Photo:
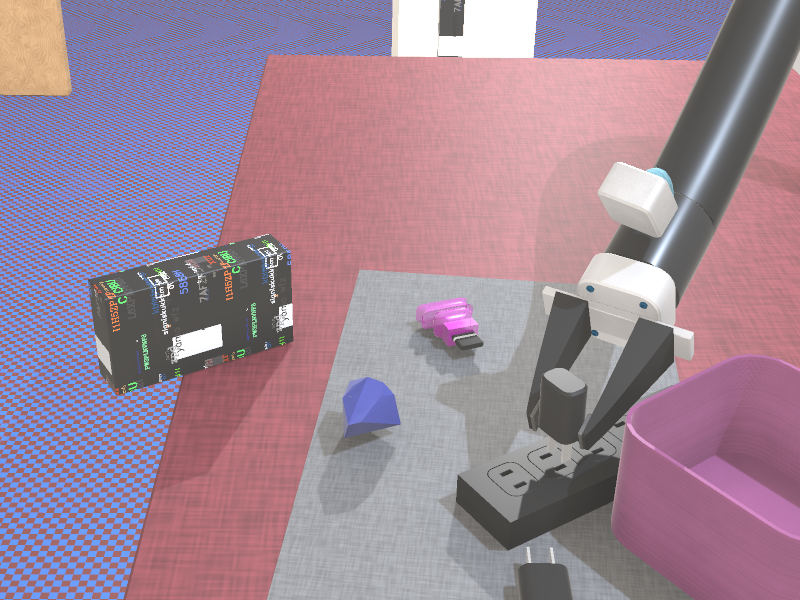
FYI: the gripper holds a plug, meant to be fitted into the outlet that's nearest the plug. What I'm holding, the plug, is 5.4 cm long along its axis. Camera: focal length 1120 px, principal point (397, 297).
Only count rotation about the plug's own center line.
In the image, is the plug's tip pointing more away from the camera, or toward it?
Away
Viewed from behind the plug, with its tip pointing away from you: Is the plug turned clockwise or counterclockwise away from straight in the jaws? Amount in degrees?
Clockwise, 25°
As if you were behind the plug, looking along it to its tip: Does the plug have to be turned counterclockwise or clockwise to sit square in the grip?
Counterclockwise
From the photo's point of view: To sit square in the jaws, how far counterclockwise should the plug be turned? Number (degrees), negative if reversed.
25
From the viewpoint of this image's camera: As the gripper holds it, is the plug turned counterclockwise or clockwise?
Clockwise
